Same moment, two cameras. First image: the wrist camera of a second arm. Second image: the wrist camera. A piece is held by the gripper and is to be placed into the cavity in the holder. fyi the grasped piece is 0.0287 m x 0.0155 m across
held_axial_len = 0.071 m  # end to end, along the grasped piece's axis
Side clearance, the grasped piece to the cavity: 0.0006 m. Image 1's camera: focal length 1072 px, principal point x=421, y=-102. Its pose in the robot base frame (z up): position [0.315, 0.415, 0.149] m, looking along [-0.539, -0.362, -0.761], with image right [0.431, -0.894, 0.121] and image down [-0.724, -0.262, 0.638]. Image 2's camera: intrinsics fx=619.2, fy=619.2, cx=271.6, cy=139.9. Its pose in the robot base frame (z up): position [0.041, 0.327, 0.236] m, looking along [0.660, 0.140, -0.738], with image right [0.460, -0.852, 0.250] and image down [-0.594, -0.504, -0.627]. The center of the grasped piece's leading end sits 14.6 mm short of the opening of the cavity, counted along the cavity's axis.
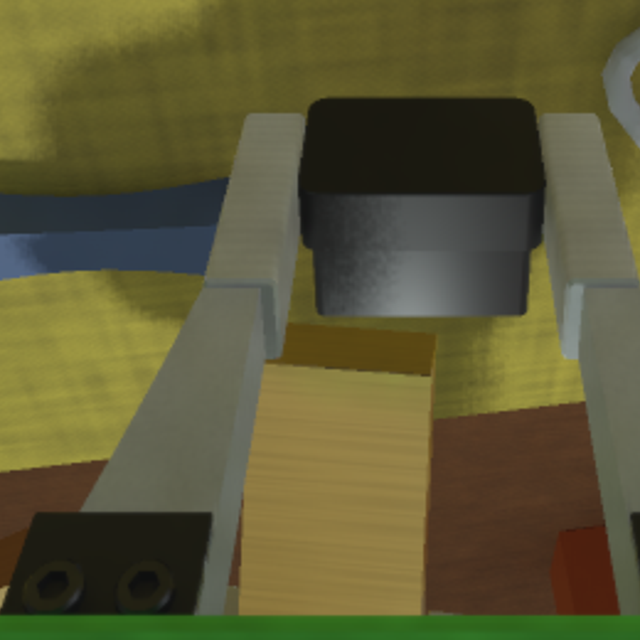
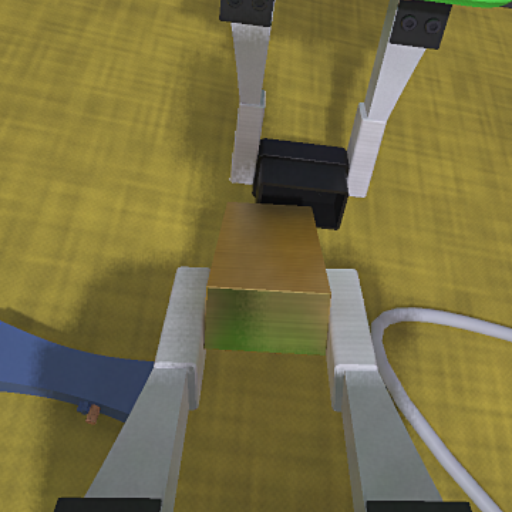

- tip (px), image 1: x=346, y=346
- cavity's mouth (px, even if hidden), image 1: x=421, y=268
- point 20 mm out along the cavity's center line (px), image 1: x=421, y=357
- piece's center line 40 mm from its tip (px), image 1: x=336, y=588
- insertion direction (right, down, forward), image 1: [0.00, -0.90, -0.44]
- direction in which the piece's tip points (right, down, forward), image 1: [0.05, -1.00, -0.02]
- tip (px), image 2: x=268, y=225
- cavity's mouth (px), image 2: x=300, y=206
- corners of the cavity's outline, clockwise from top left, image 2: x=263, y=184, x=345, y=194, x=336, y=227, x=257, y=219
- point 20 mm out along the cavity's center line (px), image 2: x=302, y=246
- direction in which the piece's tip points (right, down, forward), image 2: [0.00, -0.18, 0.98]
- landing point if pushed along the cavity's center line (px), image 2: x=268, y=197
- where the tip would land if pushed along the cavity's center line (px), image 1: x=343, y=280

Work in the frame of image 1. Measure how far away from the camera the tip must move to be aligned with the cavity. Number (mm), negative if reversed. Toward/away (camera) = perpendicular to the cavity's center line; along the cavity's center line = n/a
2

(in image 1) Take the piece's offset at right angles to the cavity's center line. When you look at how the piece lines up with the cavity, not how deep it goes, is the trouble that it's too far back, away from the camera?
No

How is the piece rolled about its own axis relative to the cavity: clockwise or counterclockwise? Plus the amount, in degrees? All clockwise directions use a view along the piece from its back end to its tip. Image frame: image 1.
counterclockwise, 4 degrees

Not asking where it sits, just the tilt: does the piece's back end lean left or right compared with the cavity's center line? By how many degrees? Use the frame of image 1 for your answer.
left, 4 degrees

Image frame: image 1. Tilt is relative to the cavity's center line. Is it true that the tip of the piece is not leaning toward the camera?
Yes

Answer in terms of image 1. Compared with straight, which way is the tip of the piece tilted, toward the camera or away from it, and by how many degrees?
Away from the camera, 25°

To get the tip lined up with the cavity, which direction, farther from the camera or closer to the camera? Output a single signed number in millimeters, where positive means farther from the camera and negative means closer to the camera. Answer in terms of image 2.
4

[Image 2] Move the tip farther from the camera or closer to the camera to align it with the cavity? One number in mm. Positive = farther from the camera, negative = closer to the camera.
4

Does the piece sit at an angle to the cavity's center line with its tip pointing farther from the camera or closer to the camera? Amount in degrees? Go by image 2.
farther, 25 degrees

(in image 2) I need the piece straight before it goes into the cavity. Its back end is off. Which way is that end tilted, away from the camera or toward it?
Toward the camera.

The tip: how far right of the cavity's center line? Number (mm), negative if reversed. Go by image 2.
-12

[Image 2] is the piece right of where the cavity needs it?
no
